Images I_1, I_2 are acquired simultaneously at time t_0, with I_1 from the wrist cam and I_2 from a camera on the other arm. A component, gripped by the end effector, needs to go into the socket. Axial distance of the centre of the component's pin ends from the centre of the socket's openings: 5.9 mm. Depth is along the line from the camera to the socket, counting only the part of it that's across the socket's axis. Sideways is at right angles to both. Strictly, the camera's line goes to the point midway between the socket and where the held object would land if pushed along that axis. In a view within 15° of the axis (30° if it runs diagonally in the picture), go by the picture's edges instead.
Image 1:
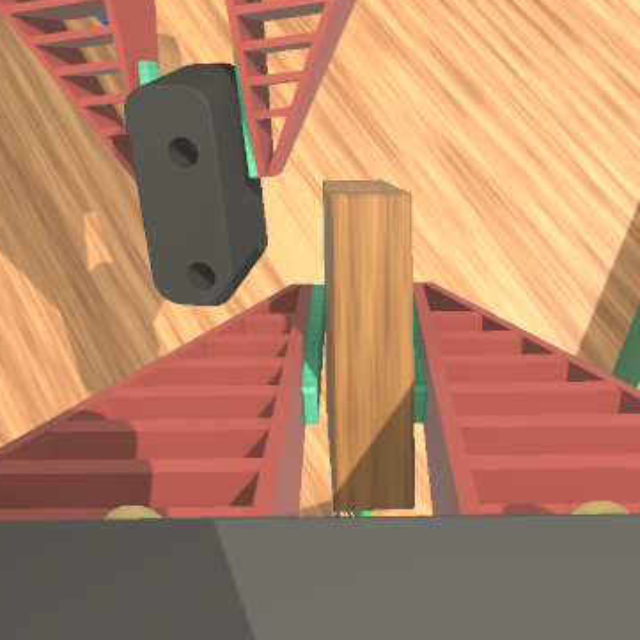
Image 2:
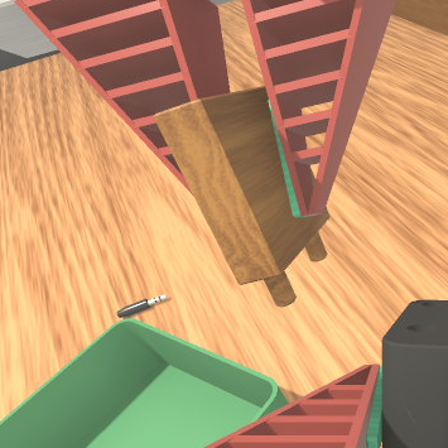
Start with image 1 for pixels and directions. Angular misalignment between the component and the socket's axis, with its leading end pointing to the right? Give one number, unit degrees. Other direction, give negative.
-2.4
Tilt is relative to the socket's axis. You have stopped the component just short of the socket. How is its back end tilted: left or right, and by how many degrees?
Right, 2.4°
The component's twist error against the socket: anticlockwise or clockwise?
The twist error is clockwise.
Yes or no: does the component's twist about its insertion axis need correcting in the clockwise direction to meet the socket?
No
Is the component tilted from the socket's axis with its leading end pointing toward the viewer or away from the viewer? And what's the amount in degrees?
23.2° away
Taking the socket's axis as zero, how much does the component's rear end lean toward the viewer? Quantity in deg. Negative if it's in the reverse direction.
23.2
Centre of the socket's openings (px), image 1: x=192, y=216
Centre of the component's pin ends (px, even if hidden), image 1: x=350, y=283
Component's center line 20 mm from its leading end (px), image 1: x=358, y=308
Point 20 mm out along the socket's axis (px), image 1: x=143, y=262
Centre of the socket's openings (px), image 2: x=428, y=314
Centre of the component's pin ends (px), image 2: x=304, y=278
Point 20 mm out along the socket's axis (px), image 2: x=430, y=226
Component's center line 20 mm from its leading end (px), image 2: x=271, y=203
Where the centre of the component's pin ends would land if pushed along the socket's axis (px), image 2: x=305, y=301
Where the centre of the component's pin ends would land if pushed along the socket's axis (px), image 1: x=356, y=268
